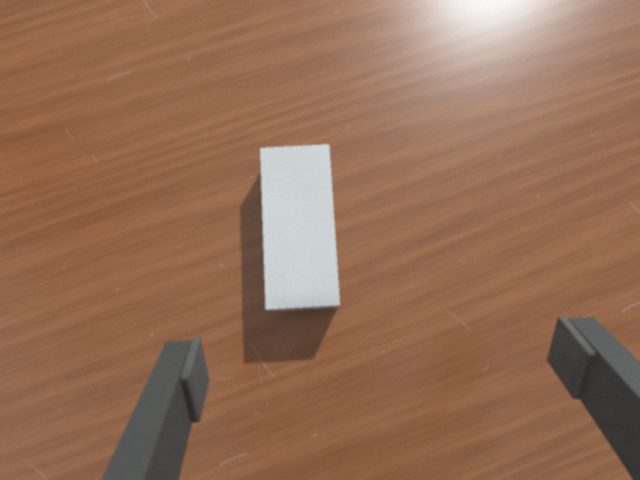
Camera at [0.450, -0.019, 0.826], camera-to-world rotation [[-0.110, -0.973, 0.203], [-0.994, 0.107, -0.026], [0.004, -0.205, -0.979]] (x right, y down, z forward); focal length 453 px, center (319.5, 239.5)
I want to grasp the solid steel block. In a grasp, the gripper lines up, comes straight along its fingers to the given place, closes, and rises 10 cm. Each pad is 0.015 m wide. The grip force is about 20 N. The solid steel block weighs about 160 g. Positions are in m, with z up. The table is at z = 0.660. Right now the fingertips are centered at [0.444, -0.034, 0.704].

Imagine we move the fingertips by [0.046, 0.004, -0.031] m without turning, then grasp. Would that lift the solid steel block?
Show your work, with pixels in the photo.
Open fingertips: [208, 220] and [468, 206]
Their height above the table: 0.013 m
Way in: clear.
The fingers overlap it by 0.009 m from their tips.
Width at the pads: 0.023 m
Once gripped, the pads press on it head-on.
Weight: about 160 g
Center of mass: [299, 228]
The pads can hold that.
Answer: Yes

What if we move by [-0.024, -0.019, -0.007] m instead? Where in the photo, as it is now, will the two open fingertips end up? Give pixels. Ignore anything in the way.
[288, 442] and [625, 421]
